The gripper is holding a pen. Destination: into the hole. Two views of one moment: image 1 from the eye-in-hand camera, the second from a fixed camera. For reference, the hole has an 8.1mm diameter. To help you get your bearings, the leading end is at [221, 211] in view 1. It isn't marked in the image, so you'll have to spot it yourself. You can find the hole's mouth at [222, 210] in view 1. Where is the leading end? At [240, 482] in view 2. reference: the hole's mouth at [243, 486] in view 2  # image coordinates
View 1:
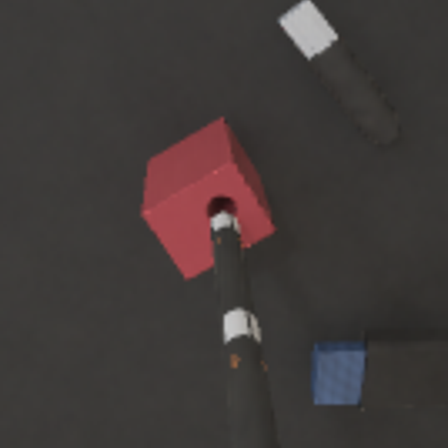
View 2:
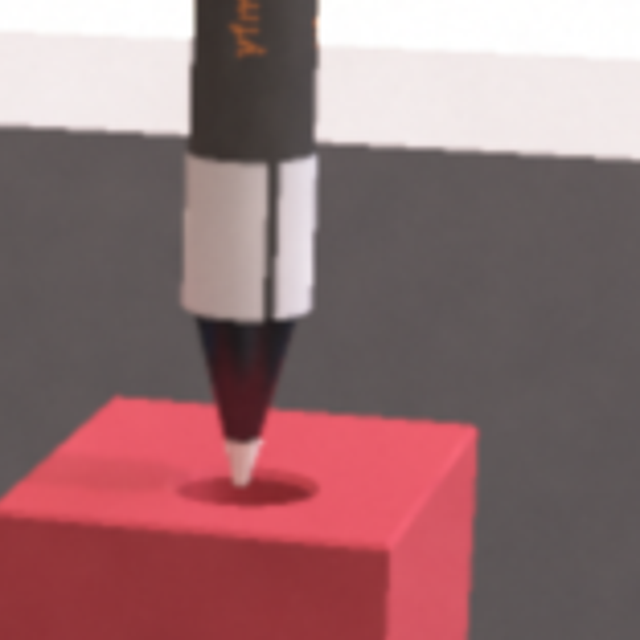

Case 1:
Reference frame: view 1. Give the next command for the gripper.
It's lined up and straight, so slide it straight in.
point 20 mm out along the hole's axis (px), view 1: [226, 238]
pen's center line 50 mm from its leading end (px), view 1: [234, 293]
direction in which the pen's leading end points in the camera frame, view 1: [0.00, -0.47, 0.89]
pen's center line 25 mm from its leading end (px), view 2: [254, 70]
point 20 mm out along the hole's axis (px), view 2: [254, 158]
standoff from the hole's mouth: 0 mm
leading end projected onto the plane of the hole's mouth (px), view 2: [240, 485]
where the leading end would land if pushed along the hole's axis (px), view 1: [221, 211]
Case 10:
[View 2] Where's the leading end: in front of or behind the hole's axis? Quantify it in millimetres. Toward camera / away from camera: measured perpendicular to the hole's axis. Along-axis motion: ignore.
0 mm
